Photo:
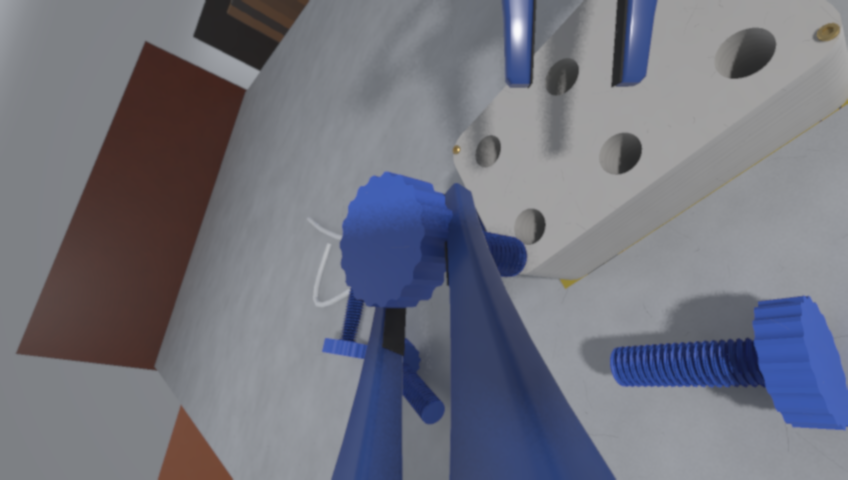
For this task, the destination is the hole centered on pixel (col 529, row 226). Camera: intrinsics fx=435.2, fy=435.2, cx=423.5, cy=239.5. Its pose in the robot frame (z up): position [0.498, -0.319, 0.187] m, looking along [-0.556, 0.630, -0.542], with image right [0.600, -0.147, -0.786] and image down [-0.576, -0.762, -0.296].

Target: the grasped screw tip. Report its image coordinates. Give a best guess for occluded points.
(510, 257)

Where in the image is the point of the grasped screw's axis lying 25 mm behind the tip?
(468, 251)

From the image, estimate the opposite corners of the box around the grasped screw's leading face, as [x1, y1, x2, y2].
[495, 238, 527, 276]

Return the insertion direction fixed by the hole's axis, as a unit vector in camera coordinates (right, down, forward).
[0.73, 0.12, 0.67]

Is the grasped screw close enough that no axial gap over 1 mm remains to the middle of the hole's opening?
no

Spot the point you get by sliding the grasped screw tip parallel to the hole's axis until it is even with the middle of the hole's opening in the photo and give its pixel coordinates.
(553, 263)

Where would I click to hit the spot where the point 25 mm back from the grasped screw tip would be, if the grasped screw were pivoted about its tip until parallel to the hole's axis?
(467, 250)

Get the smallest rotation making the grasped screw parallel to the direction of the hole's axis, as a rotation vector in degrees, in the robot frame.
[-1, -1, 0]

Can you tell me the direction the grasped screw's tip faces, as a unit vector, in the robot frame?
[-0.01, 0.24, -0.97]

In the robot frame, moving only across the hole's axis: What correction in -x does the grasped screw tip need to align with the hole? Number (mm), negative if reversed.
+1.3

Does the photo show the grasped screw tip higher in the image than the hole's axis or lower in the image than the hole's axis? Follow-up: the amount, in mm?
13.9 mm lower

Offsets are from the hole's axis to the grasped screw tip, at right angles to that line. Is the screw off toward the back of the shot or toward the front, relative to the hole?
Toward the front
